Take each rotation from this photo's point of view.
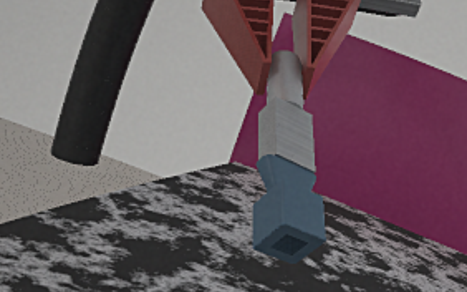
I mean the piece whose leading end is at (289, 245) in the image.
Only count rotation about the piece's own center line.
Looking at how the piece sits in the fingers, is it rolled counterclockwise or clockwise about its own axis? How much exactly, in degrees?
27 degrees clockwise
